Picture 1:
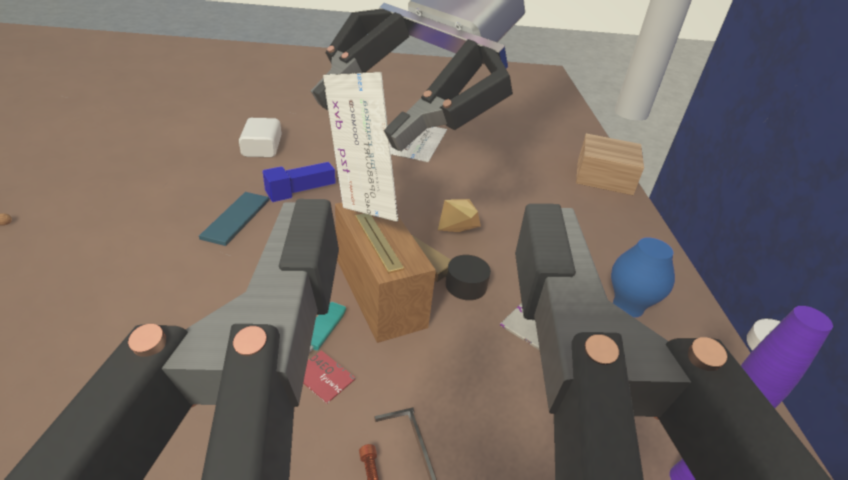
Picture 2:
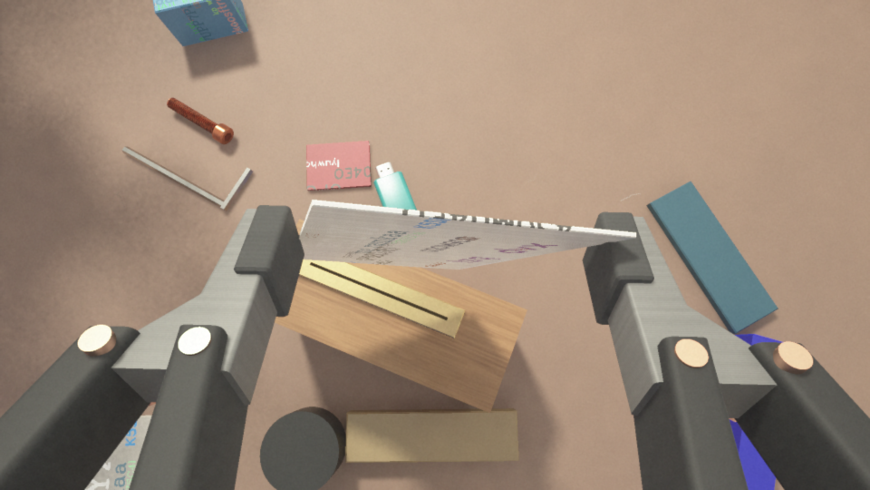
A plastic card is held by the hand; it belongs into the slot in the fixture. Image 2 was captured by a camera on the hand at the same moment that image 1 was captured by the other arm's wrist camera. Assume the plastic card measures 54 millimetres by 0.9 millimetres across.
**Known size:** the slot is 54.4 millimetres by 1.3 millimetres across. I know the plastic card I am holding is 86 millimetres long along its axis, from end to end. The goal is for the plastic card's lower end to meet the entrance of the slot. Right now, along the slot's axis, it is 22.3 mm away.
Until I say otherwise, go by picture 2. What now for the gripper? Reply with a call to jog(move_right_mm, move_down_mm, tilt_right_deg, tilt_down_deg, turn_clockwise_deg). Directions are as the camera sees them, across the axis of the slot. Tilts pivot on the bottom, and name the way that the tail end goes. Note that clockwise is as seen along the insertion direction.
jog(-2.8, 6.1, -18, -5, 21)
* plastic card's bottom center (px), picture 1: (369,214)
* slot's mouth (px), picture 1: (378,239)
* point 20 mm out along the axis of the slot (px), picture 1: (379,215)
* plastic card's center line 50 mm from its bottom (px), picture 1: (358,135)
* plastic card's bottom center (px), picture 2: (378,263)
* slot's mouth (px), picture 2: (377,290)
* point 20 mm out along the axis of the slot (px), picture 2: (370,283)
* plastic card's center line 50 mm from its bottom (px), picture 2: (424,246)
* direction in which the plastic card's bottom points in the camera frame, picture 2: [-0.31, 0.11, 0.94]
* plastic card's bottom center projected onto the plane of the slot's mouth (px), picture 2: (386,274)
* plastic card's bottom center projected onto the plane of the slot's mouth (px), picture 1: (368,241)
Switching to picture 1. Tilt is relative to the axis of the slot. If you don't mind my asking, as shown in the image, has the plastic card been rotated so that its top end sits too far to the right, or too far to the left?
Its top end sits 8° too far to the left.
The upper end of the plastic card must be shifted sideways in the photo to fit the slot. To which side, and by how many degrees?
Right, 8°
